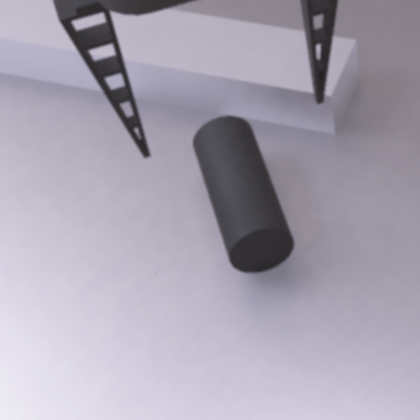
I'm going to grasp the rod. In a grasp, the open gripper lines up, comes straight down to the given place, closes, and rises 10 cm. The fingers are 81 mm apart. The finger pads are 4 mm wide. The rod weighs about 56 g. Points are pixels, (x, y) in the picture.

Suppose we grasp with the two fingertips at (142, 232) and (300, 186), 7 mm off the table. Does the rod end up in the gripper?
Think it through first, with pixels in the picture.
Way in: clear.
The fingers overlap it by 25 mm from their tips.
Width at the pads: 31 mm
Once gripped, the pads press on it head-on.
Weight: about 56 g
Center of mass: (241, 192), 1 mm horizontally from the middle of where it's gripped
The pads can hold that.
Answer: Yes
